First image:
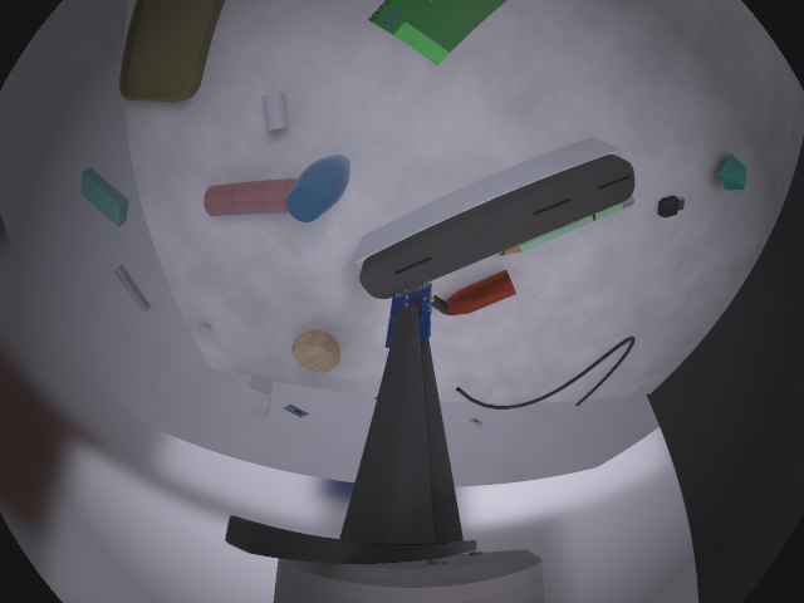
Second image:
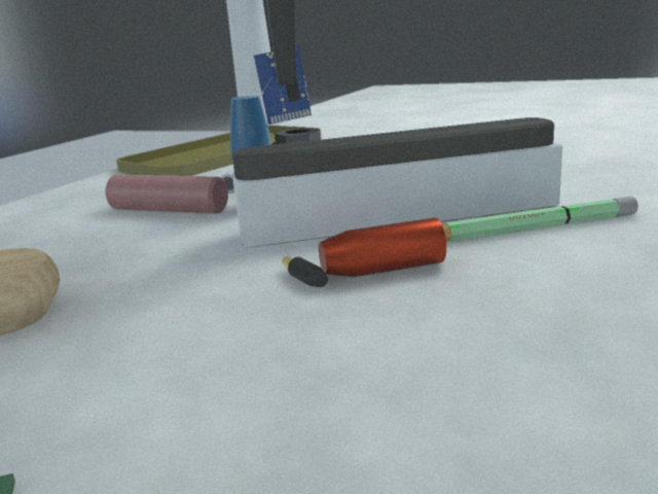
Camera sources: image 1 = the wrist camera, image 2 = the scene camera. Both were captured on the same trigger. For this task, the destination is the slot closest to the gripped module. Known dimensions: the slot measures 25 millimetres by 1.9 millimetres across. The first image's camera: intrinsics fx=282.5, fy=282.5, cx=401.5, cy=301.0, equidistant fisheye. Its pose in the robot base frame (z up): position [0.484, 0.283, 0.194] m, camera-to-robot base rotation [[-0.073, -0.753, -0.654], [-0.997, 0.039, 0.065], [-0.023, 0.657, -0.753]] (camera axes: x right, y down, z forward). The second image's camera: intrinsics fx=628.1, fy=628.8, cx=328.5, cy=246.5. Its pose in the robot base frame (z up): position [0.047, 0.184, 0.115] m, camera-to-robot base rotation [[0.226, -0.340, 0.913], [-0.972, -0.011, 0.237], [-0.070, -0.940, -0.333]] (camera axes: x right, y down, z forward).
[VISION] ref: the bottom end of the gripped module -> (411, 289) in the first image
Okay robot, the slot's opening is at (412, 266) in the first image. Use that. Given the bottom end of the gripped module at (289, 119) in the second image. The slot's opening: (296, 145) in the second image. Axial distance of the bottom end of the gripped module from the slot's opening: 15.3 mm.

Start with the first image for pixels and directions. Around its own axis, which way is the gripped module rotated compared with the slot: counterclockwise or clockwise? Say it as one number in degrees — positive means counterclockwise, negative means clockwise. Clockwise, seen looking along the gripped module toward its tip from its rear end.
0
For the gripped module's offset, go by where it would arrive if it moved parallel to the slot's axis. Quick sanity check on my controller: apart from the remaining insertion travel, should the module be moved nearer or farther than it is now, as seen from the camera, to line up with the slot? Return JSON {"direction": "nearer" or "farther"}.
{"direction": "nearer"}
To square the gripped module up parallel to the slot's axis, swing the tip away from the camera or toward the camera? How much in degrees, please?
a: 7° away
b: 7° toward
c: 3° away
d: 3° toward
a
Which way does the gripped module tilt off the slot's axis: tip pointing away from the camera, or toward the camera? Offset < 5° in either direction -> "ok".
Toward
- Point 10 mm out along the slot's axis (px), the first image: (412, 275)
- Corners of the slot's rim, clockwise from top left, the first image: (393, 273), (430, 256), (431, 259), (395, 275)
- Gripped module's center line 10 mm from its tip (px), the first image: (410, 301)
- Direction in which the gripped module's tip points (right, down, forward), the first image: [0.09, -0.74, 0.67]
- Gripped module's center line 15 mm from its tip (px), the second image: (284, 92)
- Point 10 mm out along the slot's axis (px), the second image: (294, 127)
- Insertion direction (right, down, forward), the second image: [0.07, 0.94, 0.33]
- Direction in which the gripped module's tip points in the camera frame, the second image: [0.17, 0.90, 0.41]
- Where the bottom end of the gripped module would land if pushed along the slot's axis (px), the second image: (292, 147)
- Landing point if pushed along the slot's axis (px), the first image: (411, 273)
